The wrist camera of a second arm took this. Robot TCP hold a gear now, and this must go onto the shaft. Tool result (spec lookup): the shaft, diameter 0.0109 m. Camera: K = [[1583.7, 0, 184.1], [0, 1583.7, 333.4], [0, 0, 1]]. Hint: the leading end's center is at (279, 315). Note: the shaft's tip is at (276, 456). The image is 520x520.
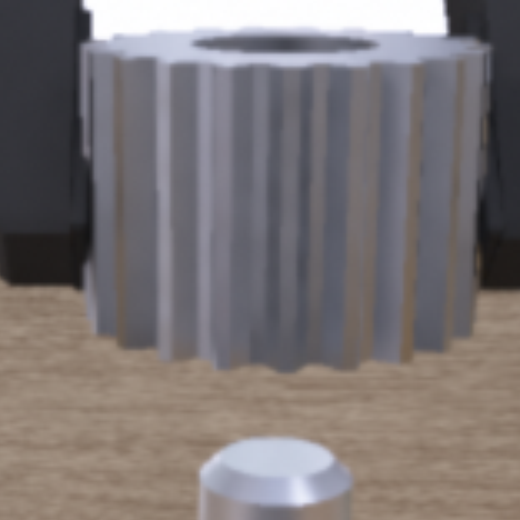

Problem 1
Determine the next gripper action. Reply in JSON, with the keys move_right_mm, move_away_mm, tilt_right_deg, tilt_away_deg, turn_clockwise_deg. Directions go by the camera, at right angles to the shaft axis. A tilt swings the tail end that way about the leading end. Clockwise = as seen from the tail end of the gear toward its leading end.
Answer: {"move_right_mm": 0.0, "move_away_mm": 0.0, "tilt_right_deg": 1, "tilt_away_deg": 0, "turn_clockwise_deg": 0}
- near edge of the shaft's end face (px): (275, 477)
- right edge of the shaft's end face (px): (332, 458)
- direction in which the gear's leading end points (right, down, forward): [0.00, 0.96, 0.28]
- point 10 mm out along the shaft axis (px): (280, 320)
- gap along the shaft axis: 10.4 mm
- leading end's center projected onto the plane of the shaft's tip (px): (276, 456)
